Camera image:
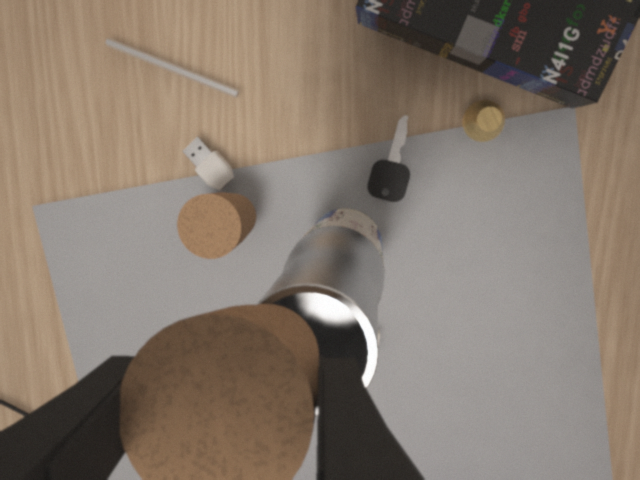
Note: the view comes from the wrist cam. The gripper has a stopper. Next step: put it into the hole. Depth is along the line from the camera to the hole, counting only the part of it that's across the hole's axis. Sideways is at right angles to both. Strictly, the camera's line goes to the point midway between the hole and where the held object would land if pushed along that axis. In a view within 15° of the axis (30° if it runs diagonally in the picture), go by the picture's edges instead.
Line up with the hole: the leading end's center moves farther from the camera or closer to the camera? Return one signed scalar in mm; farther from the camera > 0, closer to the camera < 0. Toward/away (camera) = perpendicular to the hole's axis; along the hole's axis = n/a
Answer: -3.9
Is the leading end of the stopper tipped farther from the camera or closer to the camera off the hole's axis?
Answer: farther
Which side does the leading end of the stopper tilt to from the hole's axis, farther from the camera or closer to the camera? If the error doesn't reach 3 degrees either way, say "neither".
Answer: farther
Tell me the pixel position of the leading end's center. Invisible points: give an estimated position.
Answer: (266, 356)
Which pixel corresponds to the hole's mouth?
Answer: (308, 351)
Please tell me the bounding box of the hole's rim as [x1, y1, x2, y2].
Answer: [248, 293, 368, 407]
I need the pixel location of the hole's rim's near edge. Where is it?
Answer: (332, 298)
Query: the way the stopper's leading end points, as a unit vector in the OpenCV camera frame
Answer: [0.08, 0.02, 1.00]
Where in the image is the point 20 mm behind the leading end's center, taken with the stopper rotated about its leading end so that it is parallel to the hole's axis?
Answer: (246, 393)
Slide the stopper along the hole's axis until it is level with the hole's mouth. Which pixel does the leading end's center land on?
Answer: (270, 350)
